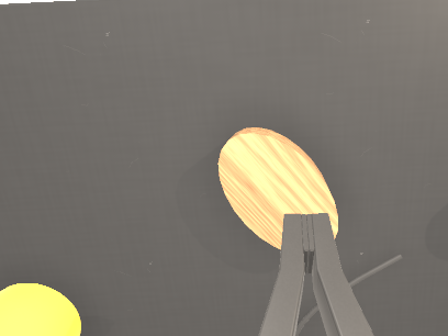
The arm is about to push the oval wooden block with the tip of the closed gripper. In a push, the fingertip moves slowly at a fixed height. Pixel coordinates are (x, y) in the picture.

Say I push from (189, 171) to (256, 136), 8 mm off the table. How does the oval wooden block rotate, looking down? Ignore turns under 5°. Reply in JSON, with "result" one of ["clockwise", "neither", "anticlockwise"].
{"result": "clockwise"}
